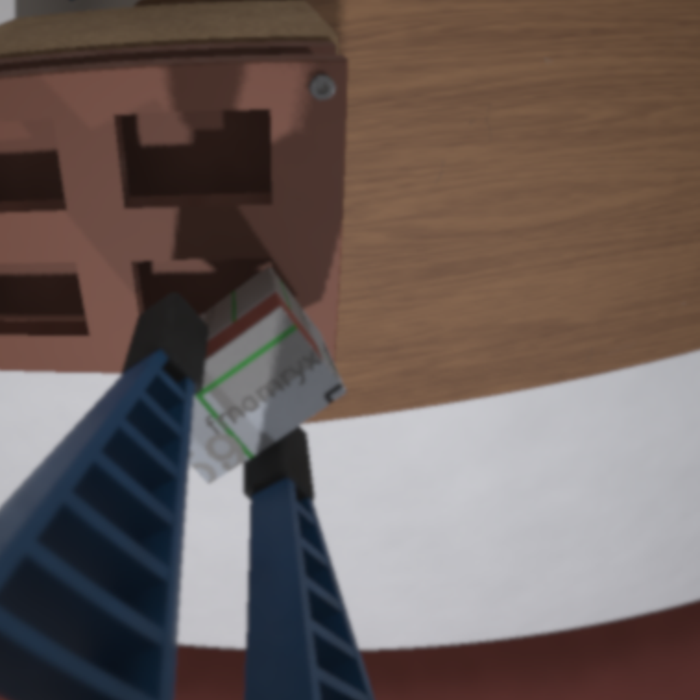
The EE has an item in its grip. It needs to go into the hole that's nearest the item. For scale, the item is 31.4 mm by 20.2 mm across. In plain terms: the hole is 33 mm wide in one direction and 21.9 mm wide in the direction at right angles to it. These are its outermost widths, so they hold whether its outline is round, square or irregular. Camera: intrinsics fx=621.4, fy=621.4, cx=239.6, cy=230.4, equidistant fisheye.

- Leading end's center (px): (240, 339)
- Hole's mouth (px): (204, 299)
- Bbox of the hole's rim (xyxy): [131, 257, 273, 336]
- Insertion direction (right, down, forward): [0.01, -0.45, 0.89]
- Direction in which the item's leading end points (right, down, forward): [-0.01, -0.14, 0.99]
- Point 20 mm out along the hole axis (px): (198, 350)
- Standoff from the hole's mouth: 0.85 cm
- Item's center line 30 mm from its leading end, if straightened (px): (239, 430)
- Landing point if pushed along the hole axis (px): (241, 318)

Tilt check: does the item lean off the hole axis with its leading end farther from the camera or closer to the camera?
Farther

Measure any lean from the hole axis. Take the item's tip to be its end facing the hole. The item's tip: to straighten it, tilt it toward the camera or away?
Toward, by 19°.

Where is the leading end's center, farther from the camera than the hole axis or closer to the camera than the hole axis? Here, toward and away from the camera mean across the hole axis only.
Farther

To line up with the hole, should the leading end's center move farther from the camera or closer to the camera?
Closer

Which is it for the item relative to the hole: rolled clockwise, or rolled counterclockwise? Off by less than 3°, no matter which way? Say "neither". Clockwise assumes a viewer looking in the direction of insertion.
Counterclockwise

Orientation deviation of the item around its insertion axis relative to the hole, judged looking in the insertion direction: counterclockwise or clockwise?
counterclockwise
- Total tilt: 19°
